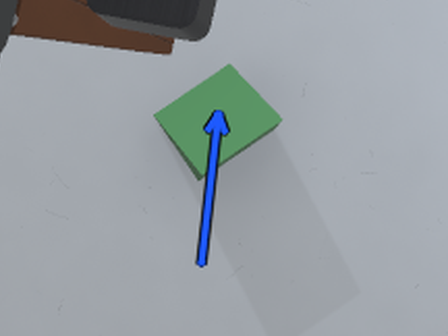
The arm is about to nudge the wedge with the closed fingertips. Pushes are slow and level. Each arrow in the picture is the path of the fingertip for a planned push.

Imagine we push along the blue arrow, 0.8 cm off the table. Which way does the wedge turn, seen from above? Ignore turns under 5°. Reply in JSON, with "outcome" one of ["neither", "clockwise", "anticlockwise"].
{"outcome": "clockwise"}
